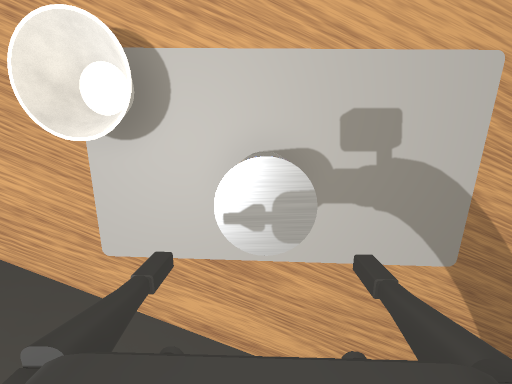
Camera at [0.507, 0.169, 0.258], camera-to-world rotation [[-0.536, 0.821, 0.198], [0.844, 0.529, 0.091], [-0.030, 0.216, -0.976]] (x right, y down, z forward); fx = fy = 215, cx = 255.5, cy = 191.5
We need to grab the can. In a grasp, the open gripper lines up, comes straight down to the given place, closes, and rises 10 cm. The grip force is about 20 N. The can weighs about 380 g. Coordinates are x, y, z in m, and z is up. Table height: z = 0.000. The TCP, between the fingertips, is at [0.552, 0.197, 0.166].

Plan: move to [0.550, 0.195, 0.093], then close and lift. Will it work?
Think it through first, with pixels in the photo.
Open fingertips: [209, 208] and [314, 209]
Their height above the table: 0.093 m
Way in: clear.
The fingers overlap it by 0.017 m from their tips.
Width at the pads: 0.073 m
Once gripped, the pads press on it about 5° from head-on.
Weight: about 380 g
Center of mass: [264, 192], 0.007 m horizontally from the middle of where it's gripped
The pads can hold that.
Answer: Yes.

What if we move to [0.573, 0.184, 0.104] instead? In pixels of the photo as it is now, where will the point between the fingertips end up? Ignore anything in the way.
[233, 229]

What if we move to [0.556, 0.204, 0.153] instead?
[268, 259]
